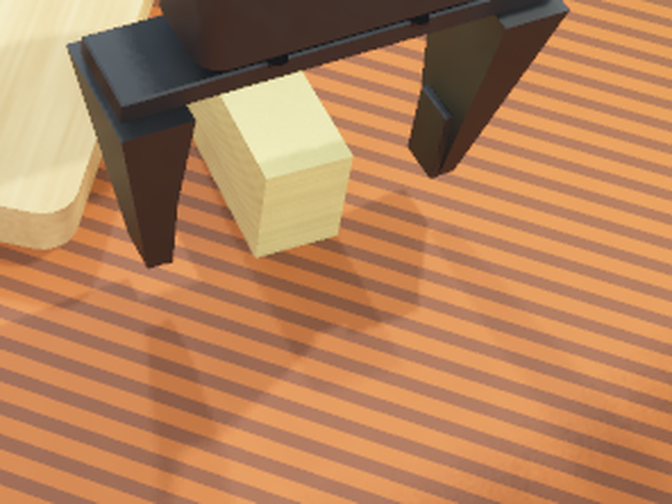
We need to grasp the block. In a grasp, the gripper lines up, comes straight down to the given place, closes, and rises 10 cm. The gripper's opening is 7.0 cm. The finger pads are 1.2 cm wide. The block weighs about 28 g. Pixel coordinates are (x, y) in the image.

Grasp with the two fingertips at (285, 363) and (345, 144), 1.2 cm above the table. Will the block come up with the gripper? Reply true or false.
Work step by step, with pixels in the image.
Way in: clear.
The fingers overlap it by 1.8 cm from their tips.
They only catch its edge, so the first finger pushes it aside.
Answer: false
